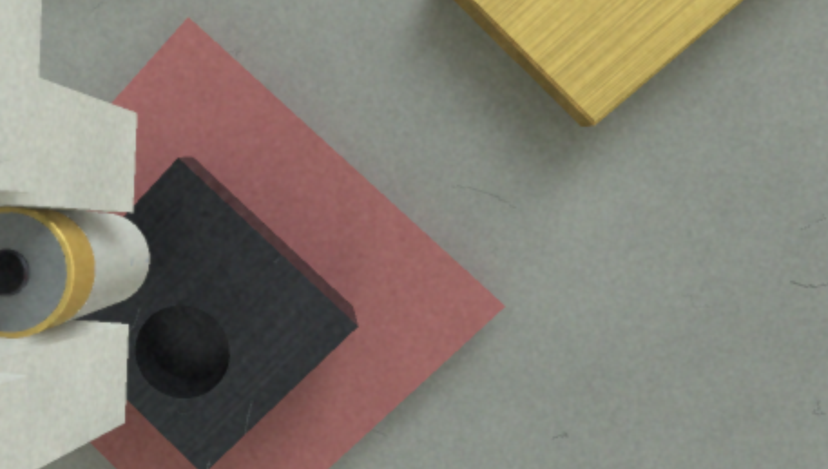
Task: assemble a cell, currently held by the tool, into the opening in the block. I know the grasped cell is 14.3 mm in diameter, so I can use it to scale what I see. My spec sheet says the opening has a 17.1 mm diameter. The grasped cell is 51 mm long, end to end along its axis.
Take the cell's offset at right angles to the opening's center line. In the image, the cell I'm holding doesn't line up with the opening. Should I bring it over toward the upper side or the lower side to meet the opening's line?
lower

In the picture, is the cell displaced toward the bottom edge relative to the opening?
No

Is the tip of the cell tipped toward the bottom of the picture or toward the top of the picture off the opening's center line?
down

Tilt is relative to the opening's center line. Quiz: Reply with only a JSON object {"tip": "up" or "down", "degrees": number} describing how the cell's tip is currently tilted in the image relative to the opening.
{"tip": "down", "degrees": 5}
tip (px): (104, 258)
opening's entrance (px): (181, 352)
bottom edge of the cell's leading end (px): (103, 304)
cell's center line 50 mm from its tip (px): (8, 272)
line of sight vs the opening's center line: 14 degrees
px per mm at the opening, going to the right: 5.5

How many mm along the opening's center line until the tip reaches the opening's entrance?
Unclear when looking along the axis: probably 19 to 38 mm. A look from the side would settle it.
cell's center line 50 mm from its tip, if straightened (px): (9, 310)
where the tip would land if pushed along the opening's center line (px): (132, 243)
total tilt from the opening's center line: 5 degrees
